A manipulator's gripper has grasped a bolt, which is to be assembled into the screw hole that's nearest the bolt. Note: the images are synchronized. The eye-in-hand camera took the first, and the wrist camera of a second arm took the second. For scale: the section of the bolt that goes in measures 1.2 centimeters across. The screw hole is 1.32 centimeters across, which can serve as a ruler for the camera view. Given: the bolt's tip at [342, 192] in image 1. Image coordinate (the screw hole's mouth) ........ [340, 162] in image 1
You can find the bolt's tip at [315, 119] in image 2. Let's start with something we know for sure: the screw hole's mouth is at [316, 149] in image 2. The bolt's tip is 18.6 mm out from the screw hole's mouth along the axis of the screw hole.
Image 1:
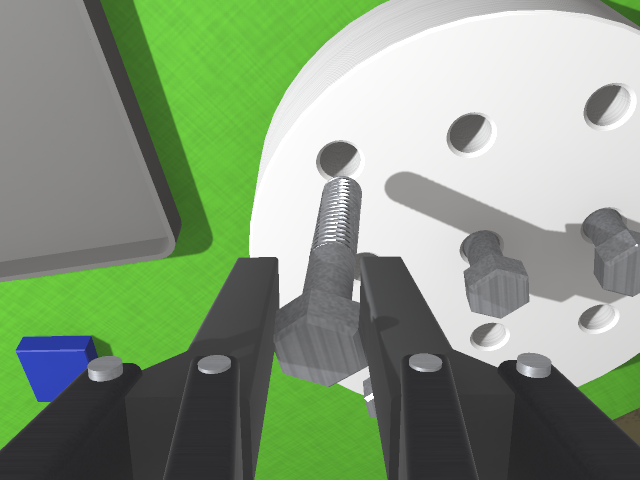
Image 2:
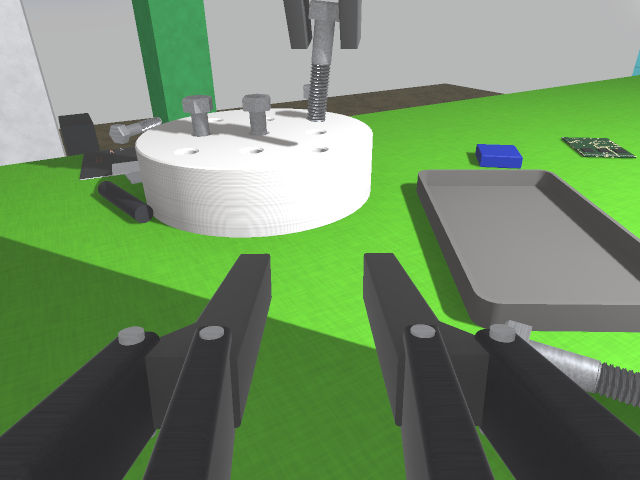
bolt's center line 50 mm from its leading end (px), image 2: [323, 32]
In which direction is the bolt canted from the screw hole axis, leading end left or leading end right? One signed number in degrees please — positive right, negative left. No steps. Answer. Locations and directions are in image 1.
6
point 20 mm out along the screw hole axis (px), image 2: [315, 117]
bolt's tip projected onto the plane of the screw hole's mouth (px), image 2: [316, 149]
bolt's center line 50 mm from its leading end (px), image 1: [325, 306]
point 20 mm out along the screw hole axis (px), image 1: [342, 194]
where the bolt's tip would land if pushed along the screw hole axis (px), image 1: [340, 162]
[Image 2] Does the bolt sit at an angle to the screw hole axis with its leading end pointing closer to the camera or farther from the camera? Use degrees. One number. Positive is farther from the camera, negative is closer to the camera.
1
